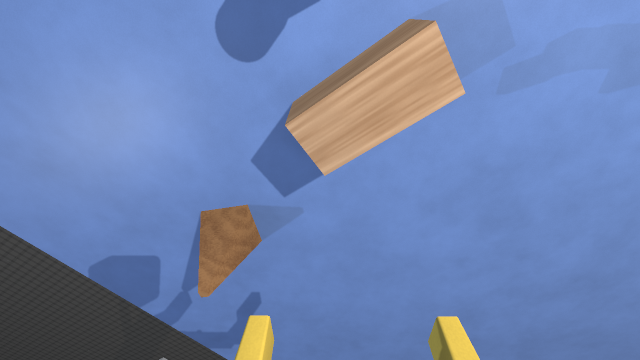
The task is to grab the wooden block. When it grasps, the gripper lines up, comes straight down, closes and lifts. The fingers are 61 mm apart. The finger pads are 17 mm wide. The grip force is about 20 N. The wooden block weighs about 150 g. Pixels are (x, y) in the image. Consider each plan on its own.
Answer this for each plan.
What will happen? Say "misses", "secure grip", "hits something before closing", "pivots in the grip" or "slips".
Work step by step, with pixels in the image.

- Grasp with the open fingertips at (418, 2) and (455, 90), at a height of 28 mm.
Way in: clear.
The fingers overlap it by 25 mm from their tips.
Width at the pads: 45 mm
Once gripped, the pads press on it head-on.
Weight: about 150 g
Center of mass: (366, 98), 50 mm horizontally from the middle of where it's gripped
The pads can hold that.
Answer: secure grip

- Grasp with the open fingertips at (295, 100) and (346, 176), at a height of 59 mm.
Way in: clear.
Between the pads: nothing. They close 5 mm short of it.
Answer: misses
